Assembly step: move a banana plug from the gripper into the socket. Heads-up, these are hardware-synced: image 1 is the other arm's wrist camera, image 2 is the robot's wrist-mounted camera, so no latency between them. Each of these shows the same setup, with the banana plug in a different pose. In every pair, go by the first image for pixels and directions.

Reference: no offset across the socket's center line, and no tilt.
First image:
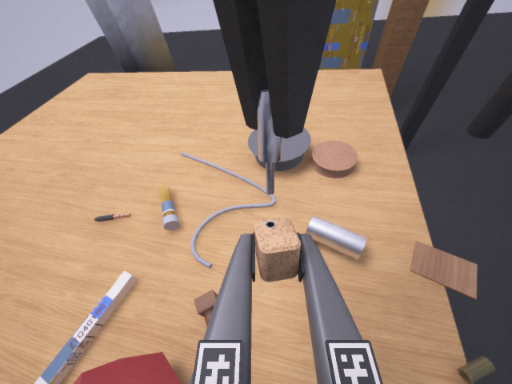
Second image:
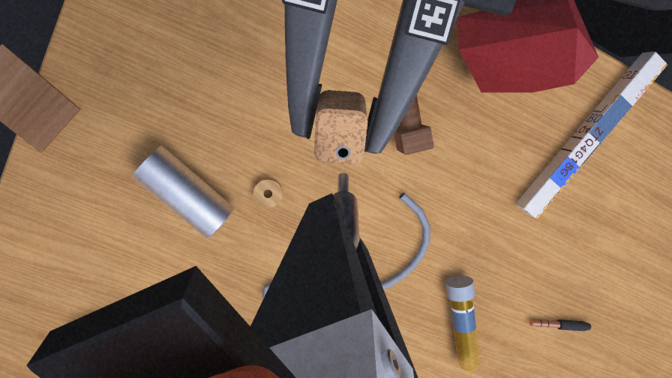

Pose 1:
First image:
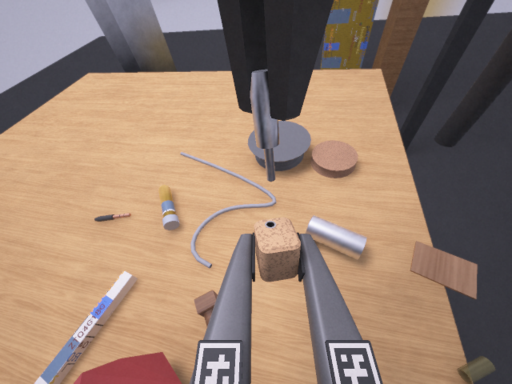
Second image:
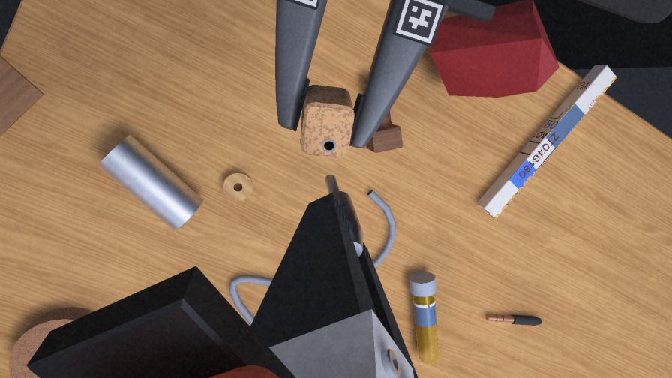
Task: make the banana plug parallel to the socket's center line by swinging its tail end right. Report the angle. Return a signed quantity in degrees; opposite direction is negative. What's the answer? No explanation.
4
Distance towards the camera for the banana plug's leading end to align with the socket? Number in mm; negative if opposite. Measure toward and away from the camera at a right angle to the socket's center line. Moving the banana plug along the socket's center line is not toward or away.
0.8
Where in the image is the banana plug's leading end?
(271, 180)
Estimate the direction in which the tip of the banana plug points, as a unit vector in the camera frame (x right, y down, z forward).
[0.12, 0.80, 0.58]

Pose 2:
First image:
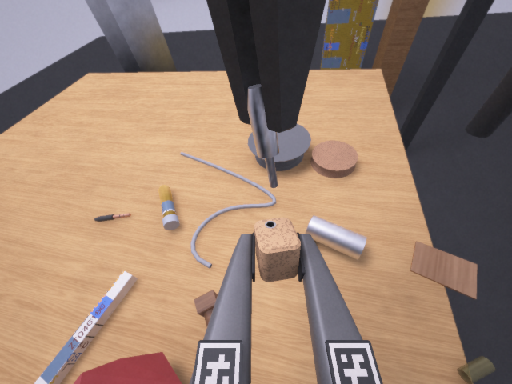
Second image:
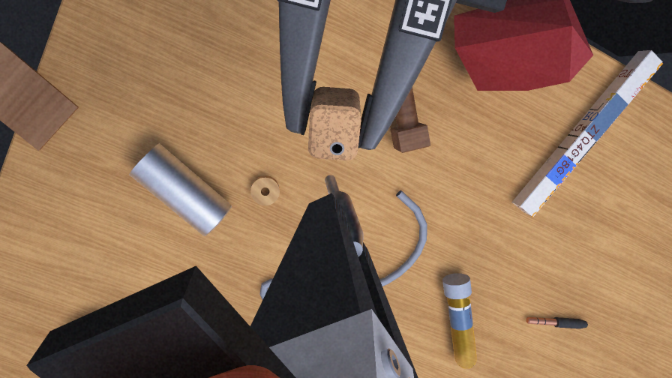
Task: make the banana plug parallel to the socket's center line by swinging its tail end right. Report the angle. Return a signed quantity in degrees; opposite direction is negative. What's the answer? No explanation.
8
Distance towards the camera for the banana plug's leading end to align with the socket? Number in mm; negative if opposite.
2.2
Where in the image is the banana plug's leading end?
(274, 186)
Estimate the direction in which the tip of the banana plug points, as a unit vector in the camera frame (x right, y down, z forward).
[0.19, 0.79, 0.59]

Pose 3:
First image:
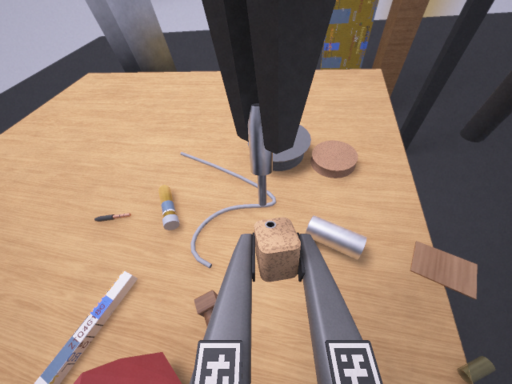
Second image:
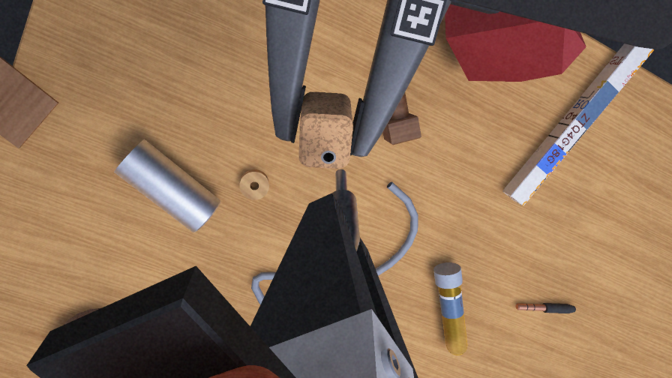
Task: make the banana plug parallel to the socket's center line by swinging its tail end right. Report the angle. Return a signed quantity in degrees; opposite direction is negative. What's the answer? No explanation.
0
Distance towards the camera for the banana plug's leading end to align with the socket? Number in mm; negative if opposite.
-3.4
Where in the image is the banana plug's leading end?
(262, 204)
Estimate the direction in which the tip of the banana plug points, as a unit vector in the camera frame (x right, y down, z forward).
[0.04, 0.84, 0.54]
